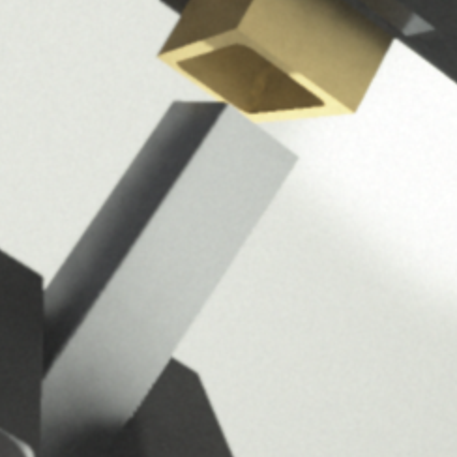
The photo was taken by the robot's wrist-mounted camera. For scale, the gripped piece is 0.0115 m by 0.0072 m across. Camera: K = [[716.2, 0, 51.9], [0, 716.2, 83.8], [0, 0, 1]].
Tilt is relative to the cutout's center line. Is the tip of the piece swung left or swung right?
It's swung right.
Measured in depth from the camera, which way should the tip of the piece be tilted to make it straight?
Away from the camera
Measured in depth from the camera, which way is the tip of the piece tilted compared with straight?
Toward the camera
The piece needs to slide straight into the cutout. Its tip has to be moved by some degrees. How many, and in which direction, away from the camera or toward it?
5 degrees, away from the camera.
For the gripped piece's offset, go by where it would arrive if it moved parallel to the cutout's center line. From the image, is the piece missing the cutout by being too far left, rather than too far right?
No
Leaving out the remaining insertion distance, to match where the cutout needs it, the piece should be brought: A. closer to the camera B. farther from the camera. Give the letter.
B
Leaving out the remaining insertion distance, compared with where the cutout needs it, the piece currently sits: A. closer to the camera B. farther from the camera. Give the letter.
A
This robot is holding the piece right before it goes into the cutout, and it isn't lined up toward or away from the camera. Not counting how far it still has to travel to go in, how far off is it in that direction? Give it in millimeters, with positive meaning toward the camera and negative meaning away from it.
+2.1 mm
